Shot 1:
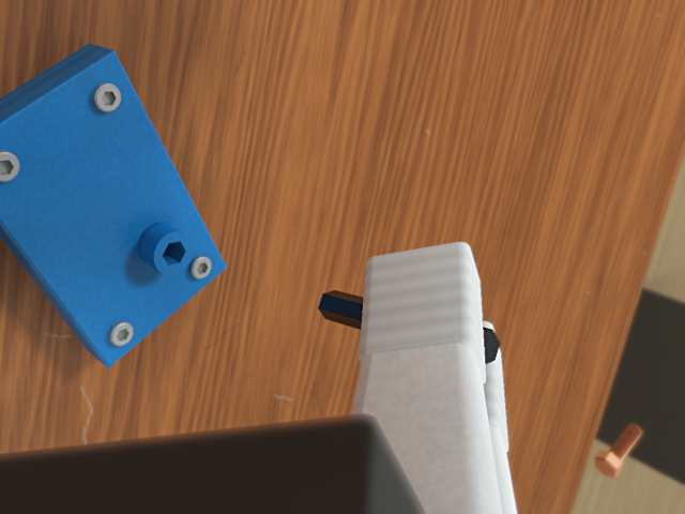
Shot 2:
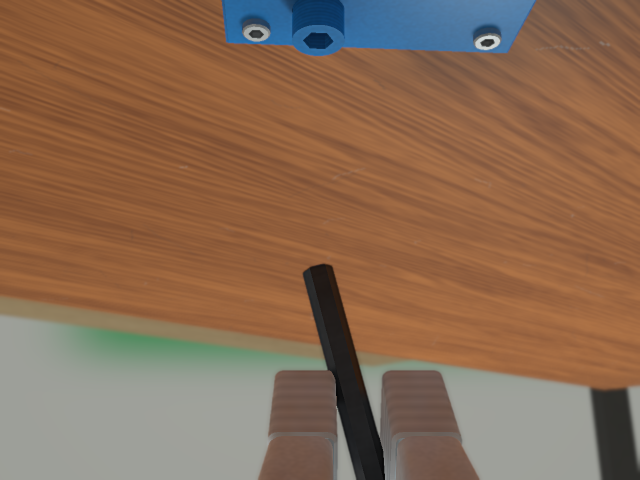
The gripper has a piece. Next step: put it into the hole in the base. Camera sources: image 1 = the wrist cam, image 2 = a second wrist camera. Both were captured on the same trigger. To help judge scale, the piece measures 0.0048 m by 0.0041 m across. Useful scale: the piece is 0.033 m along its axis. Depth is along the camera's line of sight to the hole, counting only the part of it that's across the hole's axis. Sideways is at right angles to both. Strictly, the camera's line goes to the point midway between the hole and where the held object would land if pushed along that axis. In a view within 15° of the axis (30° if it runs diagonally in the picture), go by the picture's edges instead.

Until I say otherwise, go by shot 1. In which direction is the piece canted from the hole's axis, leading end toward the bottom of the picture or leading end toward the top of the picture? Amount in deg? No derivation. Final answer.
7° down
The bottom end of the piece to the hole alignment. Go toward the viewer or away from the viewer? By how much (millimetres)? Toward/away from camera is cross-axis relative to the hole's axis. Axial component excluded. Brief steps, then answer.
Shot 1: leading end at [329, 304], hole at [174, 253]
Shot 2: leading end at [316, 267], hole at [318, 40]
Let g be the gap along the axis, d the offset away from shot 1's camera, and s the offset downward in shot 1
s ≈ -5.1 mm
In shot 1 it looks 24.4 mm out along the axis: 0.62 g + 0.79 d + 0.02 s = 24.4
In shot 2 it looks -0.2 mm across the axis (right is positive): -0.92 d - 0.39 s = -0.2
Solving: g = 36.5 mm, d = 2.4 mm
Answer: 2.4 mm toward
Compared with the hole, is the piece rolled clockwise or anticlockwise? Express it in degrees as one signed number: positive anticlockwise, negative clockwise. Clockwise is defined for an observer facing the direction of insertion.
4
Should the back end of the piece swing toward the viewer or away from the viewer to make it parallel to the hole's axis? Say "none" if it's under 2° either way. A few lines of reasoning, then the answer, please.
If it were straight, the piece would be seen about 50° from end-on
It's seen about 38° from end-on
Its back end leans 50 - 38 = 12° toward the viewer, so its leading end points away from the viewer
Answer: away
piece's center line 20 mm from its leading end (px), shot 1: [417, 328]
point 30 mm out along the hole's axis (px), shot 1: [277, 312]
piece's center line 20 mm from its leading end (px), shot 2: [351, 397]
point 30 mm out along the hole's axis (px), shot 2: [318, 214]
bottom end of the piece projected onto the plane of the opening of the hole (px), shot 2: [317, 60]
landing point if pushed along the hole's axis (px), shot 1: [196, 234]
